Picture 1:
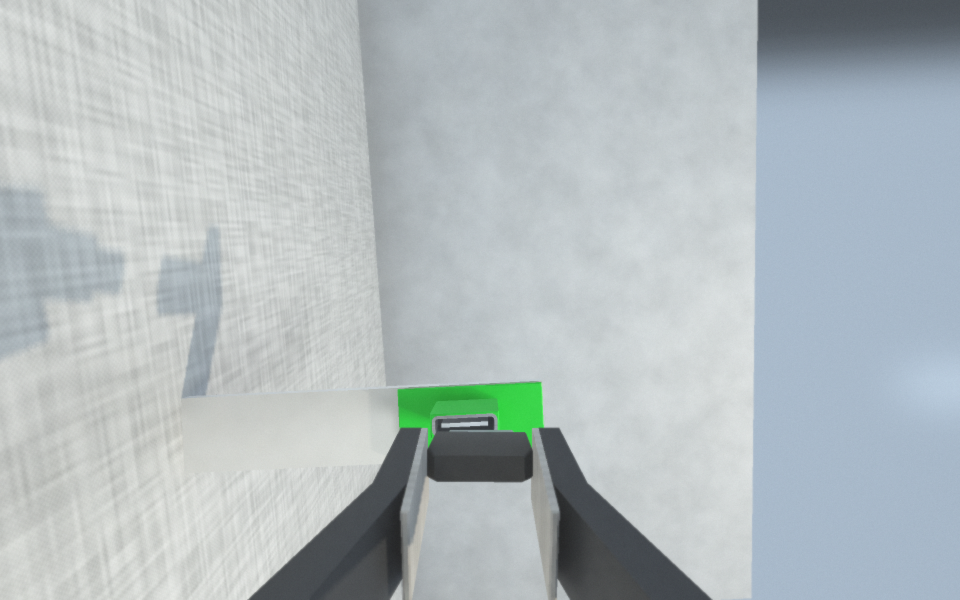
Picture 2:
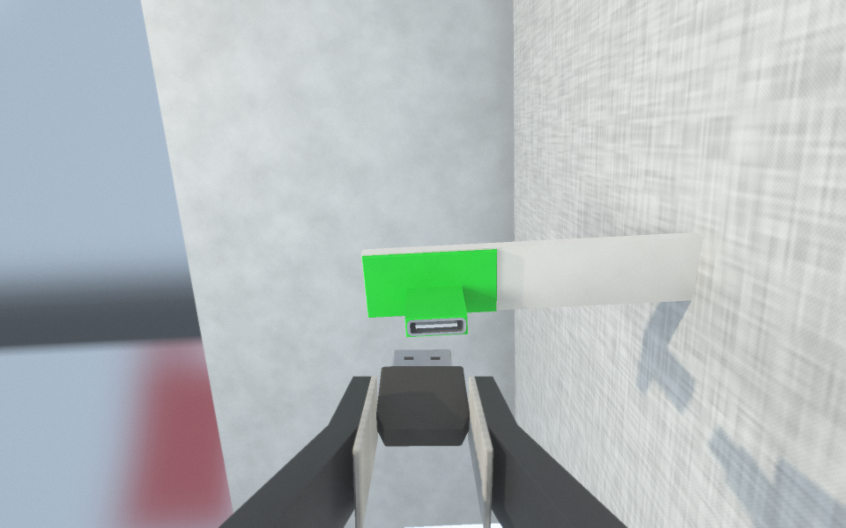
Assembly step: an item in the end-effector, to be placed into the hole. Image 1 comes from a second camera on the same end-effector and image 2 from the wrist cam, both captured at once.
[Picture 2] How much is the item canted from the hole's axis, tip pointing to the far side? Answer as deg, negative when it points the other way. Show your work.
If it were straight, the item would be seen about 33° from end-on
It's seen about 36° from end-on
Its rear end leans 36 - 33 = 3° to the far side, so its tip points to the near side
Final answer: -3
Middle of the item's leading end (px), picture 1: [481, 437]
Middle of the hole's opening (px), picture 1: [464, 425]
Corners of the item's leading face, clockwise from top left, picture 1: [448, 429], [513, 429], [513, 444], [448, 444]
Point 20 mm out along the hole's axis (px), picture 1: [462, 438]
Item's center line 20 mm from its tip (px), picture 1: [480, 451]
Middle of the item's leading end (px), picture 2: [421, 354]
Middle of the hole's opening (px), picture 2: [436, 326]
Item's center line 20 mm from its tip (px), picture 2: [422, 392]
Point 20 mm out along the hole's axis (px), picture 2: [438, 355]
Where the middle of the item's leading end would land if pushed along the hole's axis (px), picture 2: [421, 327]
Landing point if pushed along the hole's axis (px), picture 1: [481, 424]

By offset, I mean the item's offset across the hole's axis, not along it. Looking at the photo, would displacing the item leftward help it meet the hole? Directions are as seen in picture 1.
Yes

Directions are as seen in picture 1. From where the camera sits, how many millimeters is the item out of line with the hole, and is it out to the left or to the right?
5.9 mm, to the right
